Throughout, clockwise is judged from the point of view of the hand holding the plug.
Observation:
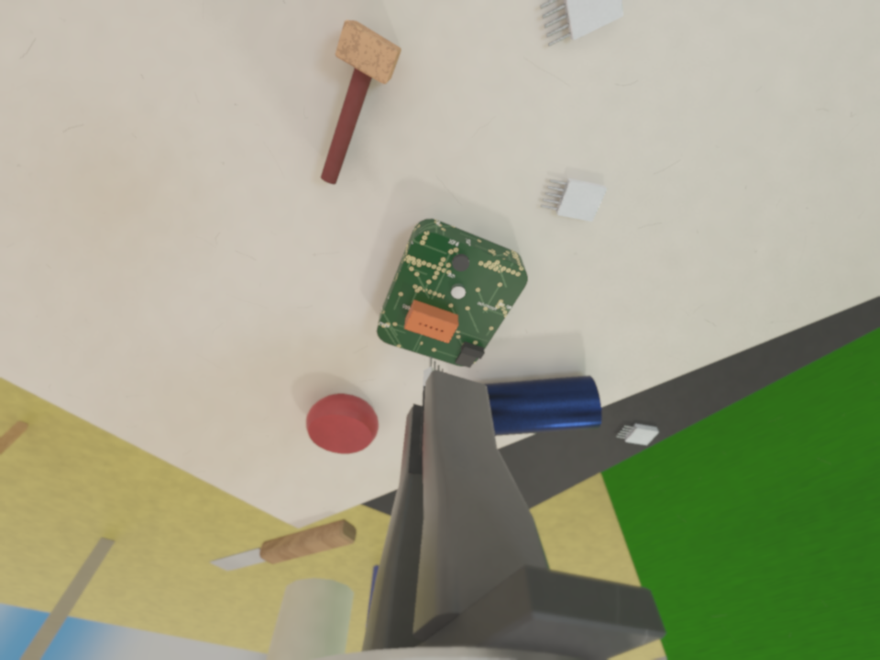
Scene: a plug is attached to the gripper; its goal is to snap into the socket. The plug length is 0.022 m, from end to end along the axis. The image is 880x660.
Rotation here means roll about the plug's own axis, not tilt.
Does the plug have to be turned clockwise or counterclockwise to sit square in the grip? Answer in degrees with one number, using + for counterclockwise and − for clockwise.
31

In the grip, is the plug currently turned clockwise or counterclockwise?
Clockwise
